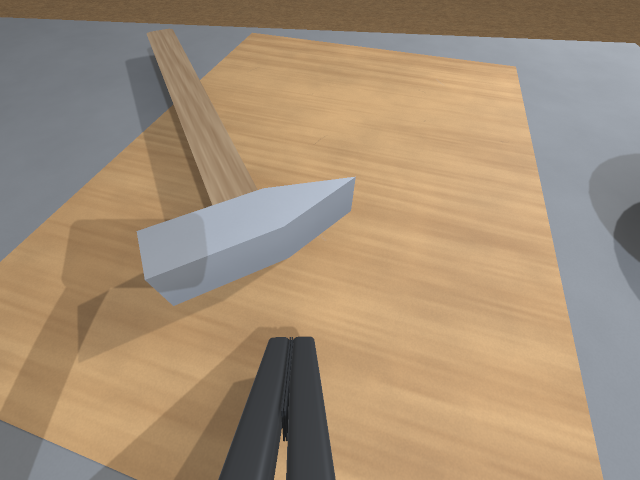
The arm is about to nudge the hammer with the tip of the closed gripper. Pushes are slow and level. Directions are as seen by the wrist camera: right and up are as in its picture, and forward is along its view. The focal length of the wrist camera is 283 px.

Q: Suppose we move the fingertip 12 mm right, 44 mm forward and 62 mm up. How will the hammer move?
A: It slides, and turns counterclockwise by about 15° (seen from above).
